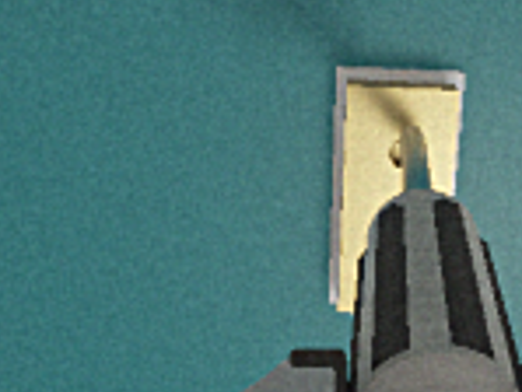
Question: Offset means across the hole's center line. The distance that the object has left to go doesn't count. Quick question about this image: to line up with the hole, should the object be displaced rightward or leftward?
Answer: It should be displaced leftward.
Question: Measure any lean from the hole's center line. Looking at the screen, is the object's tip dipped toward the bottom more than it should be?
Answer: No
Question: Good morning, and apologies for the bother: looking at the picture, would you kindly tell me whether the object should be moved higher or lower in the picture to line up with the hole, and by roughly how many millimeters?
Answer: Lower, by 5.2 mm
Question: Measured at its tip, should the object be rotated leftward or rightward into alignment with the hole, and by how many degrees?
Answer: Leftward, 2.8°
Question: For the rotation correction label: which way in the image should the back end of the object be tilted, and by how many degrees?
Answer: Right, 2.8°
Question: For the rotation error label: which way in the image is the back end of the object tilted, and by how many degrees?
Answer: Left, 2.8°
